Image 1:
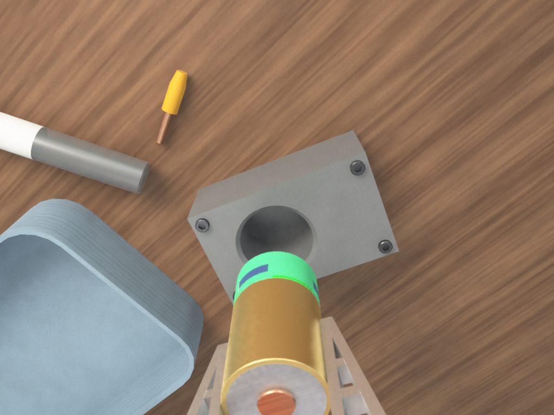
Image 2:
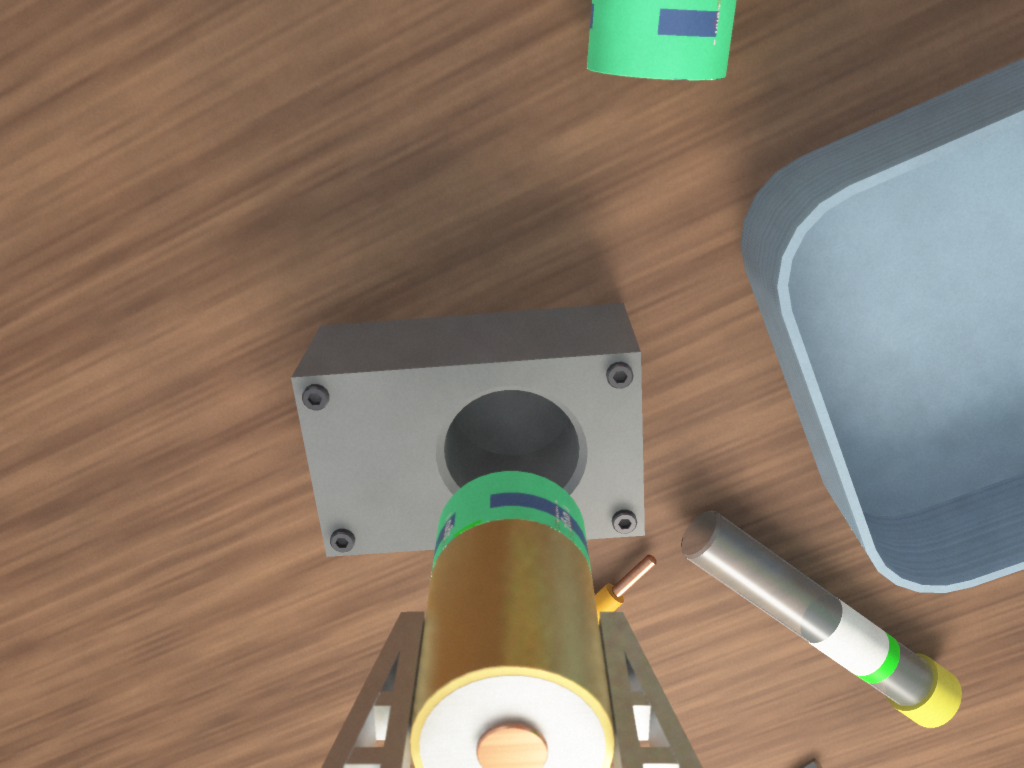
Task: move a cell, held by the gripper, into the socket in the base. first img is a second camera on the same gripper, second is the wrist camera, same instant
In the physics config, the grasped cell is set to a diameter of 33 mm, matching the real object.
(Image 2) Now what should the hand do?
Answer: It's lined up and straight, so push it straight in.
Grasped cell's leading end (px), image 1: (276, 285)
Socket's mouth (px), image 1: (276, 243)
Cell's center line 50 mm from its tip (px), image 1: (276, 375)
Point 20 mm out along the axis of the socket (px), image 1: (276, 264)
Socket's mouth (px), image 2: (511, 455)
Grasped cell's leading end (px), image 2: (511, 534)
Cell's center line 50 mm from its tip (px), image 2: (512, 698)
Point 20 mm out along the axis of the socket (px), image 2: (511, 495)
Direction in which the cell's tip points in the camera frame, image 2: [0.00, -0.40, 0.91]
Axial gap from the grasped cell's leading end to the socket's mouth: 0.0368 m
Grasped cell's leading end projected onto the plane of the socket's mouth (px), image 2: (511, 455)
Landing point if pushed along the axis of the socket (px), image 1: (276, 243)
